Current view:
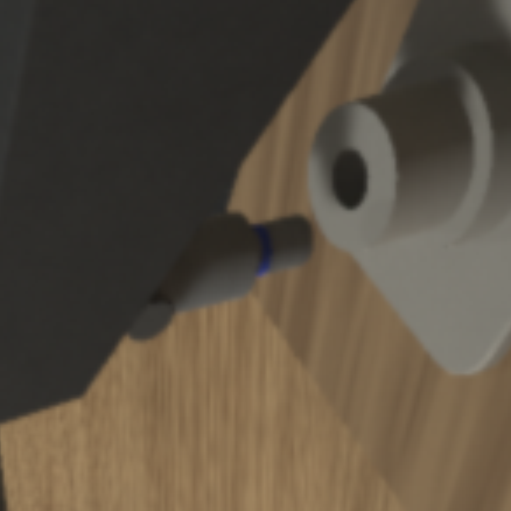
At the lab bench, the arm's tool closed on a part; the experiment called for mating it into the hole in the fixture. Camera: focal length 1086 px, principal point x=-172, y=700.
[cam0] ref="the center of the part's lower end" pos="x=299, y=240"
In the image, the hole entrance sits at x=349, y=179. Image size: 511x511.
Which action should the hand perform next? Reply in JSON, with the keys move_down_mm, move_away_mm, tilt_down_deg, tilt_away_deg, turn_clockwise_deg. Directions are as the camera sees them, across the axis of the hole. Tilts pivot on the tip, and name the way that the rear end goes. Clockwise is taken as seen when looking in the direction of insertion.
{"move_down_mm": -3.9, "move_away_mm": -1.2, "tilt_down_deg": 3, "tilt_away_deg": 0, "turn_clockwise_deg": 0}
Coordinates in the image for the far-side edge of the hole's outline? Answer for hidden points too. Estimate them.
x=332, y=185
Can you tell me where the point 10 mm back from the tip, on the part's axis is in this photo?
x=201, y=263
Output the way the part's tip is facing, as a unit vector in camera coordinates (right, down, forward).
[0.96, -0.26, 0.10]
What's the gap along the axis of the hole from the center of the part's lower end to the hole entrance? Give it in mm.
4.9 mm
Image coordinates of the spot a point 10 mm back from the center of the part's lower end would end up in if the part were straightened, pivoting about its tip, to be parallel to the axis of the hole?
x=201, y=269
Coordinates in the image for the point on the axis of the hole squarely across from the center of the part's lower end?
x=301, y=193
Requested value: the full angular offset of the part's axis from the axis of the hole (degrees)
3
